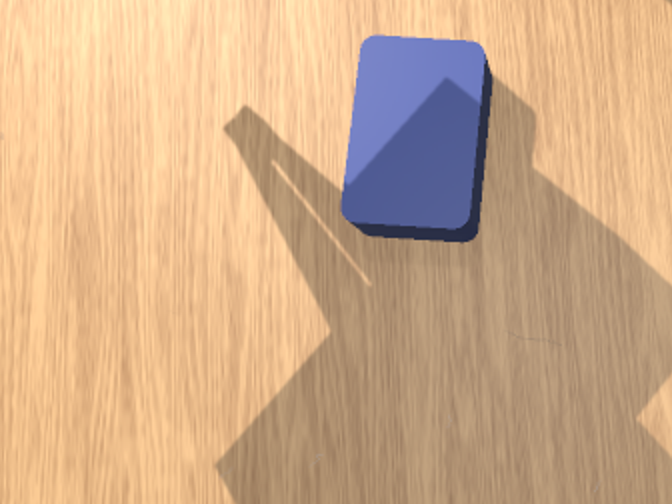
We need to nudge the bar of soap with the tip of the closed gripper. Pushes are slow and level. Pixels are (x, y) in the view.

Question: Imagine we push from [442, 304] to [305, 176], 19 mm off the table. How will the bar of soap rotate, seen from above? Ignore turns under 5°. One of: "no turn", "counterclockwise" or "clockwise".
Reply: clockwise
